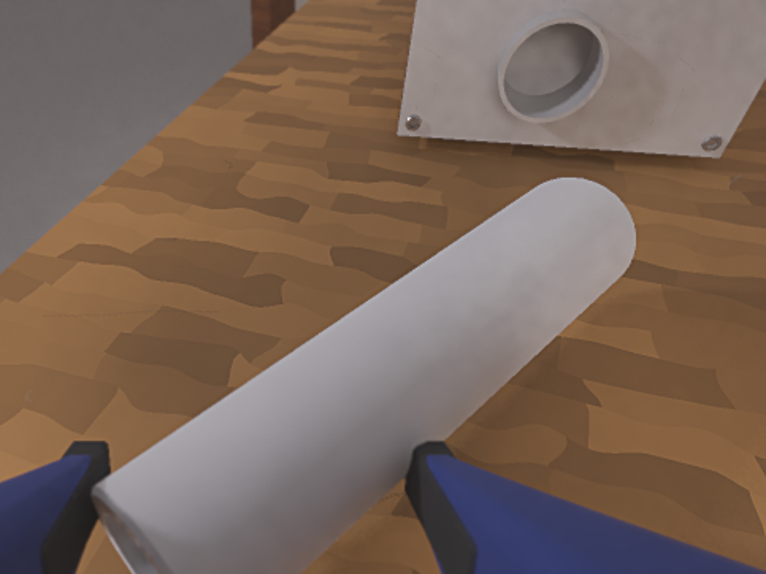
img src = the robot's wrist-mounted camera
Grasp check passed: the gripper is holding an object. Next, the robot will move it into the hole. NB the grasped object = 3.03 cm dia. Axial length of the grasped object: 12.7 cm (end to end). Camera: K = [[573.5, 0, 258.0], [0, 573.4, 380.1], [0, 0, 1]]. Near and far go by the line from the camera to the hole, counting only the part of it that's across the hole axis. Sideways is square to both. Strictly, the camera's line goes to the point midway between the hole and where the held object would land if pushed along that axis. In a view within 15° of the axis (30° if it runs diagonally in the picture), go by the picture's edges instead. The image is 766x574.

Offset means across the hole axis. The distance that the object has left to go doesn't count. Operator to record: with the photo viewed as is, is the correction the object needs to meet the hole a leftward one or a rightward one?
Rightward
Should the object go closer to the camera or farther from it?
Closer
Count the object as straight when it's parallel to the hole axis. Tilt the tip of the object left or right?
Left
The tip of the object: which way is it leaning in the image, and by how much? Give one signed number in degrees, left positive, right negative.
-29°
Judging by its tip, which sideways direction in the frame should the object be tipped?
Left
